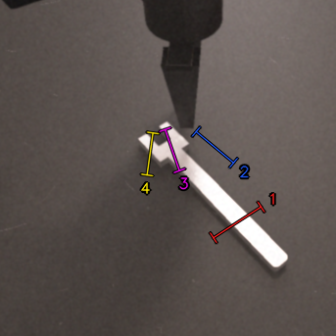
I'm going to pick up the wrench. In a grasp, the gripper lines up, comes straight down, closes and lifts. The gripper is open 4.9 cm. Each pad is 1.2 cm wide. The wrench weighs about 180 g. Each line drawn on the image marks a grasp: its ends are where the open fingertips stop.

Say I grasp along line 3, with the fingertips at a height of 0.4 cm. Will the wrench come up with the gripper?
No
